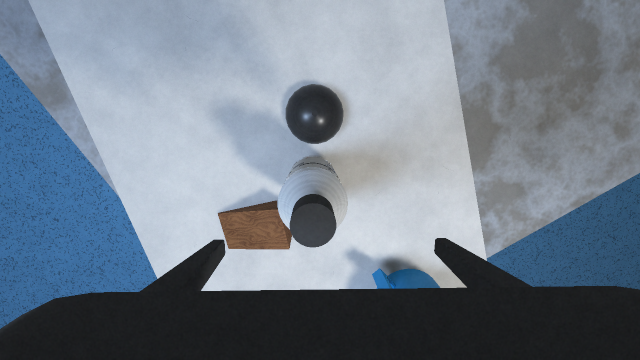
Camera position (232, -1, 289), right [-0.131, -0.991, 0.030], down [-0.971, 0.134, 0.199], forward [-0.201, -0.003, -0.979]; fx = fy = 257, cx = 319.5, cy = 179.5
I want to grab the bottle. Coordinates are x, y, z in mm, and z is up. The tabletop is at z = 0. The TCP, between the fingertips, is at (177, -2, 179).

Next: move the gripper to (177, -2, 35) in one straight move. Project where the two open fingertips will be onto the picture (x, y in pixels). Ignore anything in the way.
(272, 181) and (368, 181)

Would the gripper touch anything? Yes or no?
Yes
